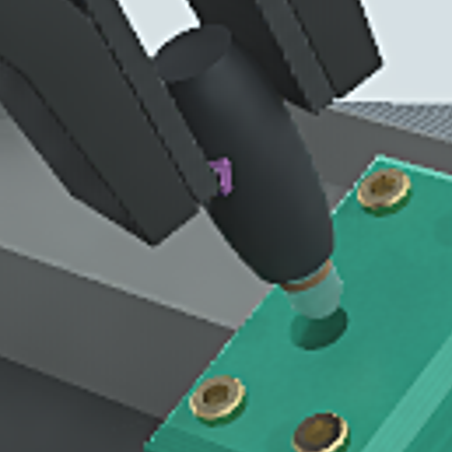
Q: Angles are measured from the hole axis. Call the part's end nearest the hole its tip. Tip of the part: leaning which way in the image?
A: Right

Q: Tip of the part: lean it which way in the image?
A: Left

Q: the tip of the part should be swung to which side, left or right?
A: left

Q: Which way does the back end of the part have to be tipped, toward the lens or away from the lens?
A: Toward the lens

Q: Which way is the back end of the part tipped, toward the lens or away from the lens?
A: Away from the lens

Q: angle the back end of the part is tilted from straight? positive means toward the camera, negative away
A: -8°

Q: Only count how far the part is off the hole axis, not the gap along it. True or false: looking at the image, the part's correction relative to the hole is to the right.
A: False

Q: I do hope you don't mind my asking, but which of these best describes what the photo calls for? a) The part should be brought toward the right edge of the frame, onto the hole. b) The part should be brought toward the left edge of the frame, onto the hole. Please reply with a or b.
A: b

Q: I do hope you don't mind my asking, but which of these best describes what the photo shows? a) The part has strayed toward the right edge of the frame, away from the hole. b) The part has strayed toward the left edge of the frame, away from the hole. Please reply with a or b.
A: a

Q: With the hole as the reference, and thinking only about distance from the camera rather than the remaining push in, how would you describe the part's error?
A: Closer to the camera than the target

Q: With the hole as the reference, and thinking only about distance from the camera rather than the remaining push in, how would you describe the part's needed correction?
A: Further from the camera

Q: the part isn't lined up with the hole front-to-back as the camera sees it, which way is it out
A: forward, toward the camera
